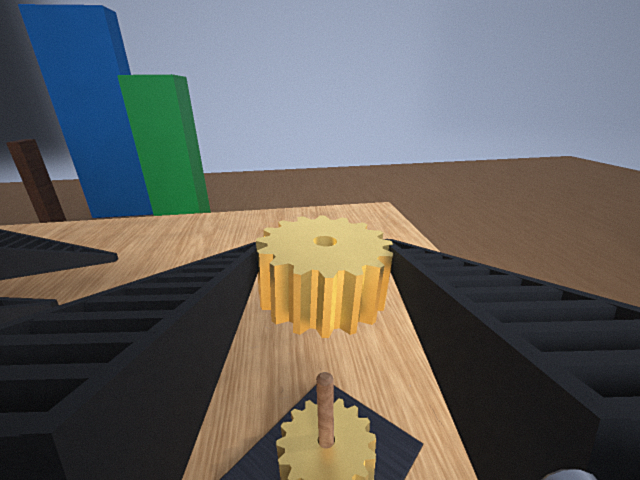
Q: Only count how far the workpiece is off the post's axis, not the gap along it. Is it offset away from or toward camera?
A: Away
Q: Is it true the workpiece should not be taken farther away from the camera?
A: Yes
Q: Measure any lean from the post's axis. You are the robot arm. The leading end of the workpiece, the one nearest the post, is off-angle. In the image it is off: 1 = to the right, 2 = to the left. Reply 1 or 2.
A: 2
